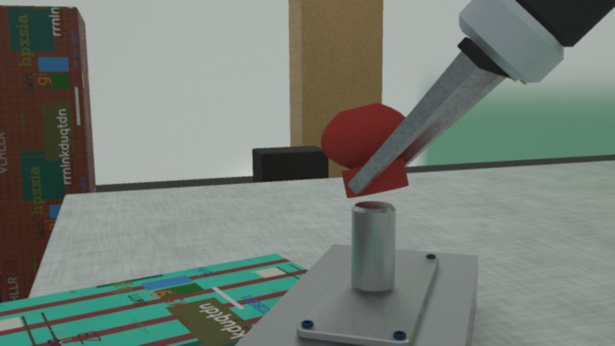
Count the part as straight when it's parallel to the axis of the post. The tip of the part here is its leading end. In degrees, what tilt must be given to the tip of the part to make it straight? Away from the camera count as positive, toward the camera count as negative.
+9°
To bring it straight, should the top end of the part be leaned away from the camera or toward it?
Lean it 9 degrees toward the camera.
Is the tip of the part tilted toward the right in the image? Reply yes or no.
yes
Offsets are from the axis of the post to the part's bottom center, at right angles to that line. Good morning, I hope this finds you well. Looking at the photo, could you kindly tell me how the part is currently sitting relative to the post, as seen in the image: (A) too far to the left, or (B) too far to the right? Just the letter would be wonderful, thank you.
B
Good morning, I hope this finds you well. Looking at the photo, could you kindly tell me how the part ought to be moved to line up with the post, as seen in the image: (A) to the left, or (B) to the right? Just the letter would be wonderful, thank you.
A
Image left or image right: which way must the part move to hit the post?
Image left
